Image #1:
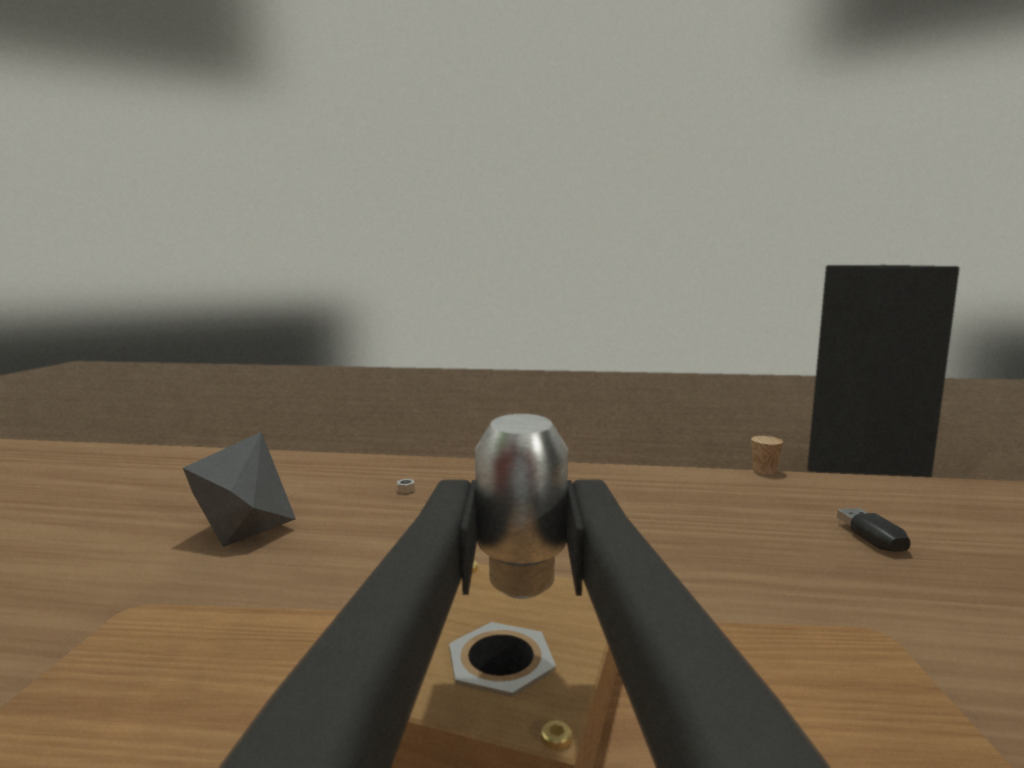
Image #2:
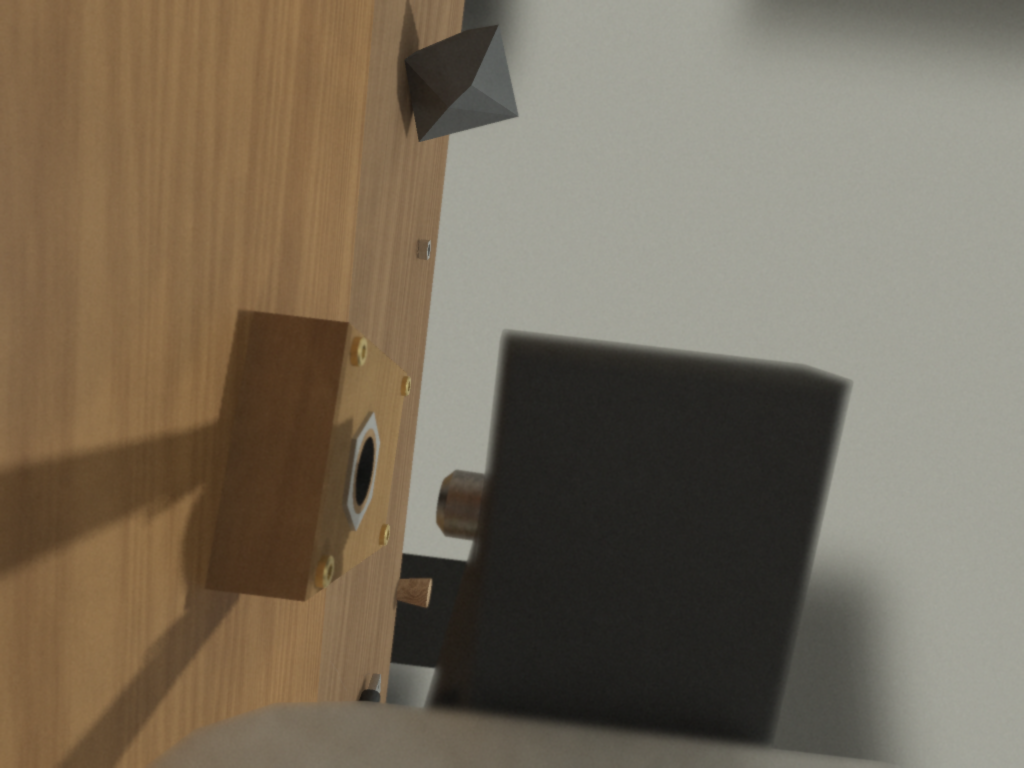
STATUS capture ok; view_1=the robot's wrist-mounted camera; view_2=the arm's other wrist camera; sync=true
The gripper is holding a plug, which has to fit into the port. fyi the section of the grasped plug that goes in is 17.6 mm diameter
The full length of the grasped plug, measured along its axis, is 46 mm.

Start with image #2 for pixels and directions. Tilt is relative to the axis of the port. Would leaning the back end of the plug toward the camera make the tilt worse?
Yes
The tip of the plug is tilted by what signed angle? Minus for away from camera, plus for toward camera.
-3.8°
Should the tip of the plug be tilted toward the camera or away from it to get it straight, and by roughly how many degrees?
Toward the camera, 3.8°
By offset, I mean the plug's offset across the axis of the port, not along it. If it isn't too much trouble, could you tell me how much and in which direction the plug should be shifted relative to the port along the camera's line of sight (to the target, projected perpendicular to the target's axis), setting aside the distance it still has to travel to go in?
2.3 mm toward the camera
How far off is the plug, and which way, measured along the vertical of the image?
5.4 mm toward the bottom
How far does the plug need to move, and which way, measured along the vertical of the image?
5.4 mm toward the top
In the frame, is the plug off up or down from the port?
down
